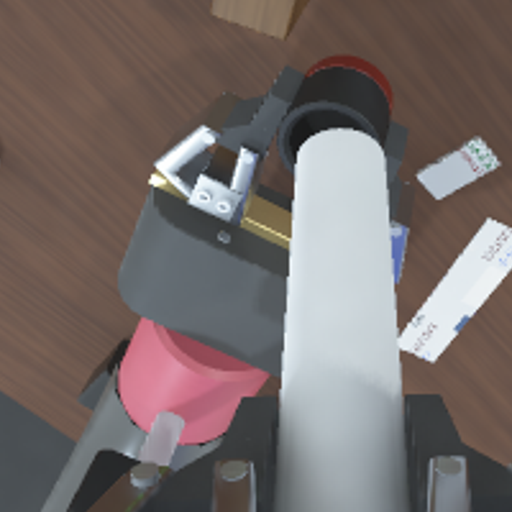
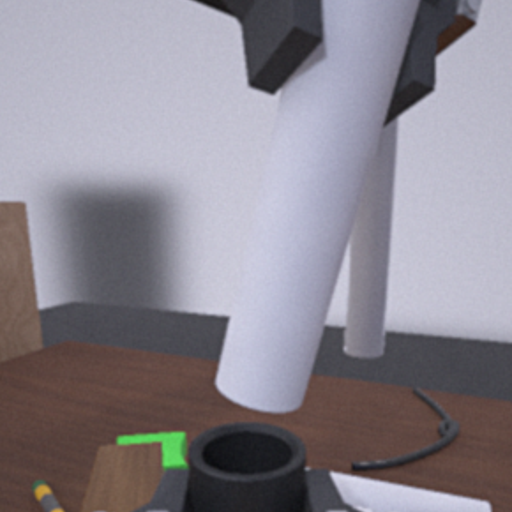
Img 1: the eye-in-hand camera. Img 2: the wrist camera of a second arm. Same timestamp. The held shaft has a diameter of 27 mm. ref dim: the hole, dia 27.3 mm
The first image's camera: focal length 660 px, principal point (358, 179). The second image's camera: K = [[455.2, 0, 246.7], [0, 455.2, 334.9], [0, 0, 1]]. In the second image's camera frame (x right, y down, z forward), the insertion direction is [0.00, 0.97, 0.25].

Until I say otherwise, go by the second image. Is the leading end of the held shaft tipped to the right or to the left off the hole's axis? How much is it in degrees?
left, 13°
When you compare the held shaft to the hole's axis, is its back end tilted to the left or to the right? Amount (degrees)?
right, 13°
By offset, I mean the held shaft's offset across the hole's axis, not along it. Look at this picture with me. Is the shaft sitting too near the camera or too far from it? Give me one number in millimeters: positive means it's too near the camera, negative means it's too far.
-8.0 mm
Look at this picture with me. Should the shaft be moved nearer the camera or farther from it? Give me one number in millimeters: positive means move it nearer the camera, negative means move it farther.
+8.0 mm
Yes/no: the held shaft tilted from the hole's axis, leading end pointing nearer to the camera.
no
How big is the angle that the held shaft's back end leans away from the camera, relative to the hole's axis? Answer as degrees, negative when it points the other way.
-3
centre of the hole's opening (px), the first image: (328, 149)
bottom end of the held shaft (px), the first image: (340, 162)
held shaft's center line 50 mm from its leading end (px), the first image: (341, 297)
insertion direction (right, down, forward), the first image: [0.15, -0.57, 0.80]
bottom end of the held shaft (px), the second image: (259, 389)
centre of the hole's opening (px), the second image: (247, 446)
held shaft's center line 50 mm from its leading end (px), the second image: (301, 227)
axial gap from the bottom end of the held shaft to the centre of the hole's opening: 15.0 mm
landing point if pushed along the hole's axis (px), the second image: (258, 434)
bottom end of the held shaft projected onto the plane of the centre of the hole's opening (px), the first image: (348, 136)
